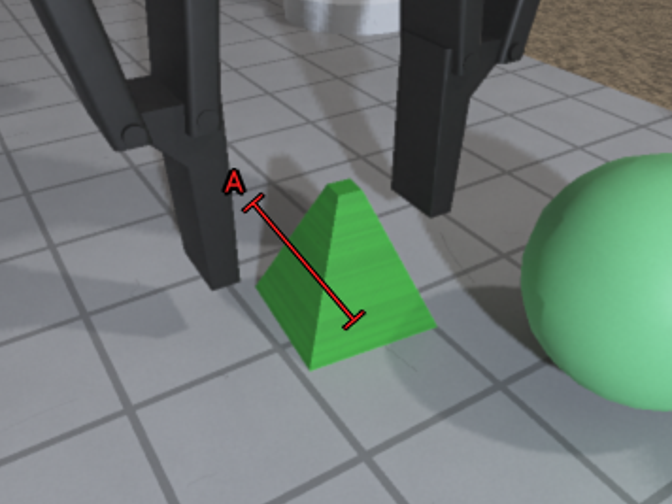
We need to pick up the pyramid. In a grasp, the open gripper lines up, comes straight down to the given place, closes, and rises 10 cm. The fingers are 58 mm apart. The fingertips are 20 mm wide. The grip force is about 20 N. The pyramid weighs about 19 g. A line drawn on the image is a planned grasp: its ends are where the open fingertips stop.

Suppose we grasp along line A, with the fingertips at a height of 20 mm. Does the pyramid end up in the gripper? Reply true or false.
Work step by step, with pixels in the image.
Open fingertips: [253, 202] and [353, 320]
Way in: clear.
The fingers overlap it by 18 mm from their tips.
Width at the pads: 20 mm
Once gripped, the pads press on it about 25° from head-on.
Weight: about 19 g
Center of mass: [343, 273], 6 mm horizontally from the middle of where it's gripped
The pads can hold that.
Answer: true
